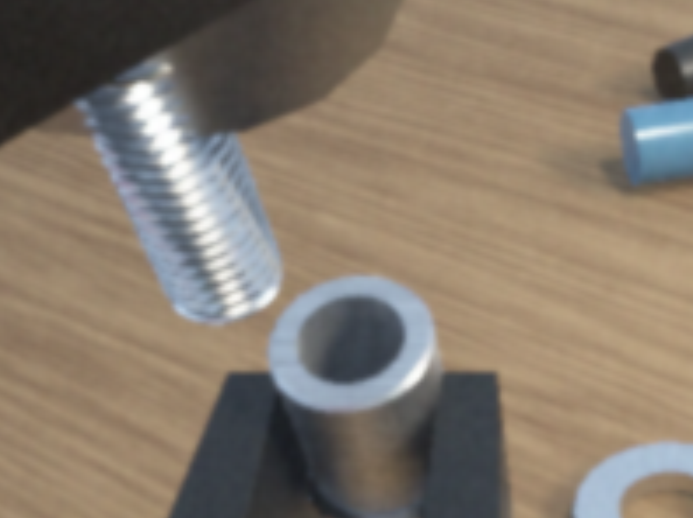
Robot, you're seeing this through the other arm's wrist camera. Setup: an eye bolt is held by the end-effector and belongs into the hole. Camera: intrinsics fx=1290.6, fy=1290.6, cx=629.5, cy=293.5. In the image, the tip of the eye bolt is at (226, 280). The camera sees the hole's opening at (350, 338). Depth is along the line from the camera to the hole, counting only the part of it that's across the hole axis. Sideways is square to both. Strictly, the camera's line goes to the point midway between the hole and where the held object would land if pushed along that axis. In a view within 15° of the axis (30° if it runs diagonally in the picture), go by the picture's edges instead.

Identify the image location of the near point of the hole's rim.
(367, 381)
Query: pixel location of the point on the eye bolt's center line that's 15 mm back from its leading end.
(177, 162)
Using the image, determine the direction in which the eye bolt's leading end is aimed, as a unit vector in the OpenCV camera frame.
[0.00, 0.60, 0.80]
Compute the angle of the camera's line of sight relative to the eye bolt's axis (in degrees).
41
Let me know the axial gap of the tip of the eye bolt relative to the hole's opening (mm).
13.1
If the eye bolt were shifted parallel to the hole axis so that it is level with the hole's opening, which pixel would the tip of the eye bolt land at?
(261, 364)
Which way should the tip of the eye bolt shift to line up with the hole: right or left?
right
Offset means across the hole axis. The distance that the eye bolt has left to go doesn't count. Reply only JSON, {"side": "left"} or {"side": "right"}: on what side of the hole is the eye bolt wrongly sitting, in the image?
{"side": "left"}
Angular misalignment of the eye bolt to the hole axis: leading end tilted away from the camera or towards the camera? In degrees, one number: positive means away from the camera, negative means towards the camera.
0
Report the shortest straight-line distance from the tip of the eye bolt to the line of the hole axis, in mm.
8.6
